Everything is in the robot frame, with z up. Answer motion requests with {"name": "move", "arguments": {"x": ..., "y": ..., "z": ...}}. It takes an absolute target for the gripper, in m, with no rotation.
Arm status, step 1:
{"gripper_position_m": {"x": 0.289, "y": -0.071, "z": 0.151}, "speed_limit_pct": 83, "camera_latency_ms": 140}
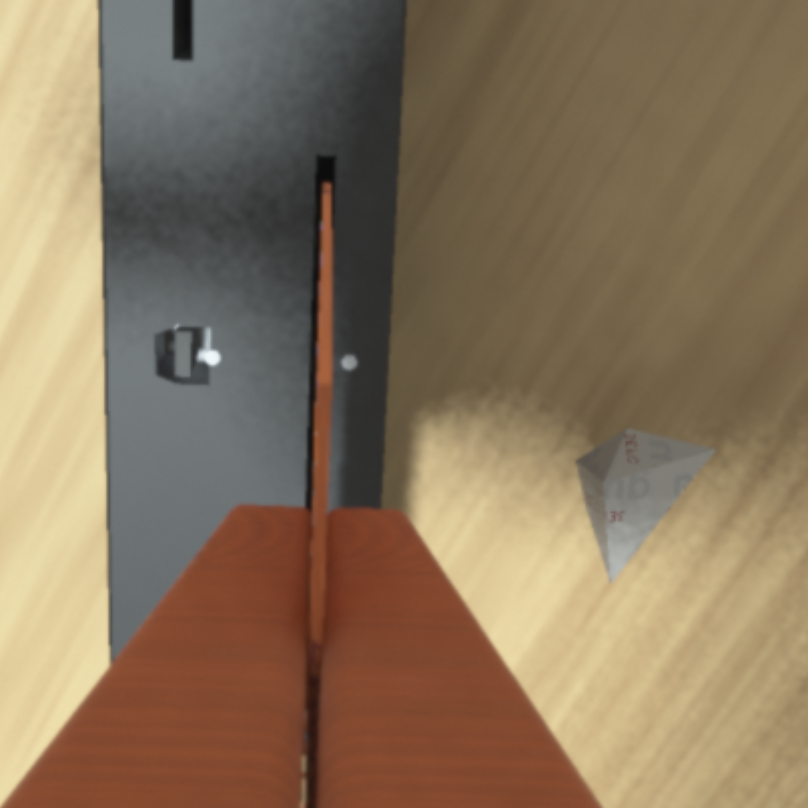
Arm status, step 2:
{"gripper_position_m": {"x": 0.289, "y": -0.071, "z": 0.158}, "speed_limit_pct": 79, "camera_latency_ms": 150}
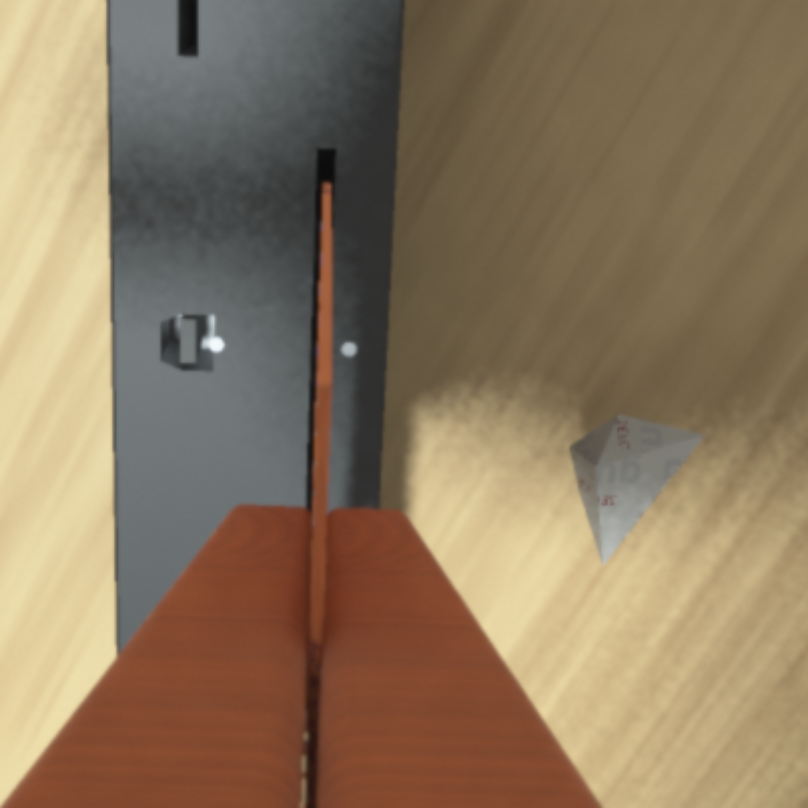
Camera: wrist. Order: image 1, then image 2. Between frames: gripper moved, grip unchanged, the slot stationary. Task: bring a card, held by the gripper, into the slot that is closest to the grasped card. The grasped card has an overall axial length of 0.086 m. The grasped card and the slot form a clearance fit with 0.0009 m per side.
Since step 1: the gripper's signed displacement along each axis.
{"x": 0.000, "y": 0.000, "z": 0.007}
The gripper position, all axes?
{"x": 0.289, "y": -0.071, "z": 0.158}
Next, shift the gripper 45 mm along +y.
{"name": "move", "arguments": {"x": 0.289, "y": -0.026, "z": 0.158}}
